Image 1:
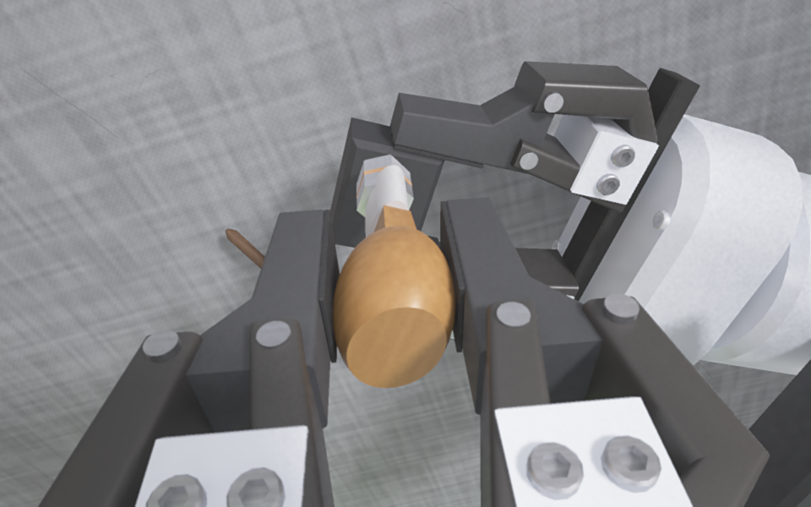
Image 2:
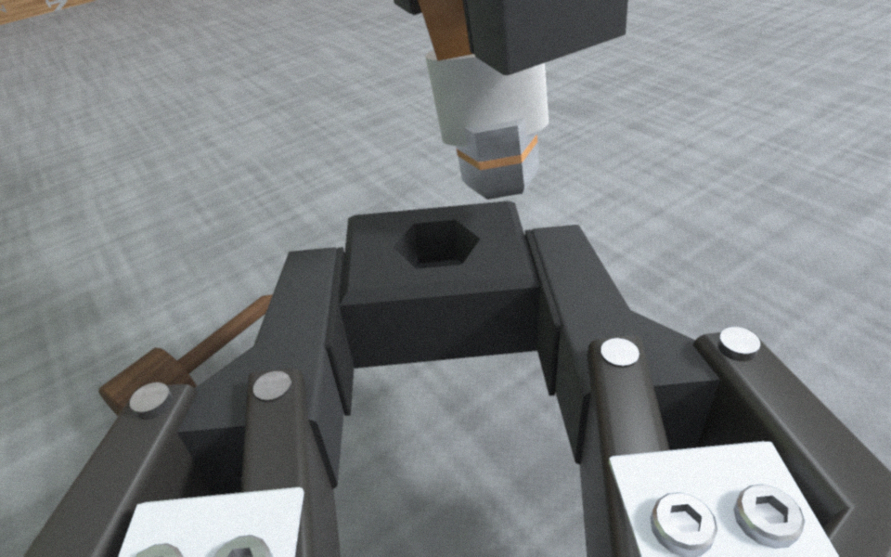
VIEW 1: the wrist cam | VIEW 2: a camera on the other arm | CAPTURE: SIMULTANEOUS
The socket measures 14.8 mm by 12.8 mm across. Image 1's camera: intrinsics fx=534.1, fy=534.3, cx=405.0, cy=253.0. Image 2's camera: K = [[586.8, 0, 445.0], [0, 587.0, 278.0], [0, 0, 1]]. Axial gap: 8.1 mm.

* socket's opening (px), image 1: (386, 204)
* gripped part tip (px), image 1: (382, 174)
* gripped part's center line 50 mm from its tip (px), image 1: (395, 338)
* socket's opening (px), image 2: (436, 243)
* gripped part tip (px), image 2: (501, 180)
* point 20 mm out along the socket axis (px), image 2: (426, 132)
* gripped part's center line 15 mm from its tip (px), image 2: (489, 94)
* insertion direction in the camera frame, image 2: [0.06, 0.76, 0.64]
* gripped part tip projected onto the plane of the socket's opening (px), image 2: (501, 221)
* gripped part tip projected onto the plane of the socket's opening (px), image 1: (380, 160)

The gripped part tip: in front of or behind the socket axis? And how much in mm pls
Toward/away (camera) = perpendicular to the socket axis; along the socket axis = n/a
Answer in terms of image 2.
behind, 5 mm

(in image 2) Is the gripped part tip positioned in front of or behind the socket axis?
behind

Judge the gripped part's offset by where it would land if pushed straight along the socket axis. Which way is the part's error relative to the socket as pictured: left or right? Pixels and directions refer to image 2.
Right

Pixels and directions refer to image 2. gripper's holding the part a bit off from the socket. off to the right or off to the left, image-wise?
to the right

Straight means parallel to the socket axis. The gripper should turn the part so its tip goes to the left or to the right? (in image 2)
So the tip goes to the left.

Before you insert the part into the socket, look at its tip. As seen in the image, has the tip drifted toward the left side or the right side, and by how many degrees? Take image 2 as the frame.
The right side, 7 degrees

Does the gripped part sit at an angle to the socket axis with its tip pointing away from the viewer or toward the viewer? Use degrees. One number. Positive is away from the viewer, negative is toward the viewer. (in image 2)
1

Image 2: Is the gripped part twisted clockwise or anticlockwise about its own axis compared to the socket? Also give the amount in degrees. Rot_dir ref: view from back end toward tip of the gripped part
clockwise, 2°

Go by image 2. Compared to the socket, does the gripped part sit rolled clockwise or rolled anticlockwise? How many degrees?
clockwise, 2°

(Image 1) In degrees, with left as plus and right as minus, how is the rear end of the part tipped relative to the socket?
+2°

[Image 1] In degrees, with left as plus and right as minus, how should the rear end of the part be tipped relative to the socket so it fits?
-2°
